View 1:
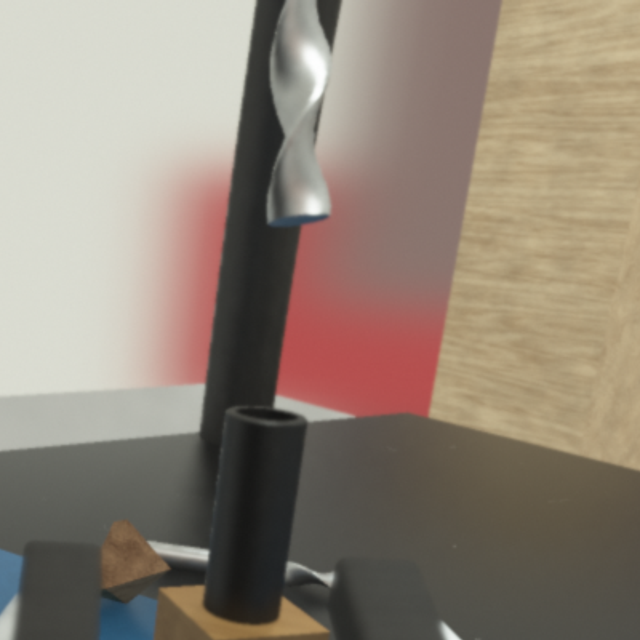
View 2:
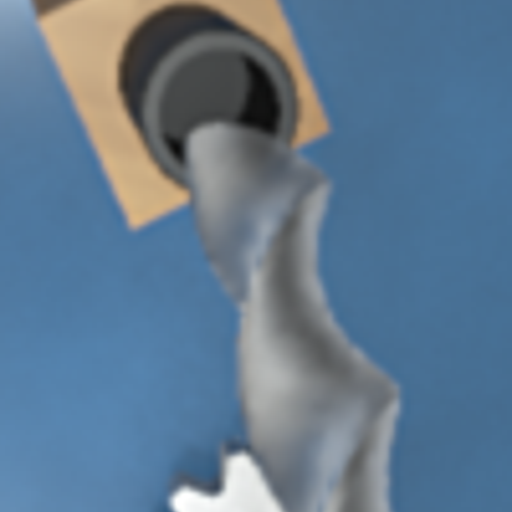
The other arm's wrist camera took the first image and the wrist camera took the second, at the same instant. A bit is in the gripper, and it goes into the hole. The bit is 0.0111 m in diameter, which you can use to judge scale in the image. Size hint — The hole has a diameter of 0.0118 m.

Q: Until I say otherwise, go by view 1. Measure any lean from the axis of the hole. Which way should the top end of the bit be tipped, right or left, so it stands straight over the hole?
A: It should be tipped right.
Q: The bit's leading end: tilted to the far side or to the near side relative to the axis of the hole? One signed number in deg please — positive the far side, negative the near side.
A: -22
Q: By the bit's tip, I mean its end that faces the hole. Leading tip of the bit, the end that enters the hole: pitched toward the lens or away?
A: Toward the lens
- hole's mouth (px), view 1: (266, 414)
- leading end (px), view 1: (298, 220)
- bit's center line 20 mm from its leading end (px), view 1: (300, 116)
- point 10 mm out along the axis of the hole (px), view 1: (273, 362)
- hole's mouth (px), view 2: (219, 113)
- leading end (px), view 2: (249, 159)
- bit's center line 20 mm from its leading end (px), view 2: (289, 298)
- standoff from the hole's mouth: 36 mm
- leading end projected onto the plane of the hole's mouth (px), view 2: (209, 112)
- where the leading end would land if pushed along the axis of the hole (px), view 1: (272, 414)
